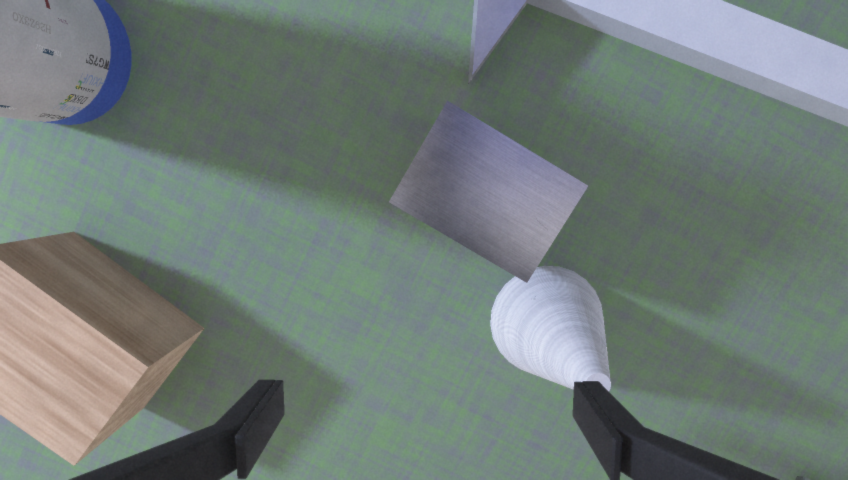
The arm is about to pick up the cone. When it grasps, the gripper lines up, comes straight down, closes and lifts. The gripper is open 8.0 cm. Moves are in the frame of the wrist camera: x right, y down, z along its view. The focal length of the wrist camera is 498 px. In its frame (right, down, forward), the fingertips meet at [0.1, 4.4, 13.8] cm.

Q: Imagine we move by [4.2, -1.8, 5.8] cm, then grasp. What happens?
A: A finger catches its edge, and pushes it aside.

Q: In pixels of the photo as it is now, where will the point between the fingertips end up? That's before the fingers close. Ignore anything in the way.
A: [535, 306]
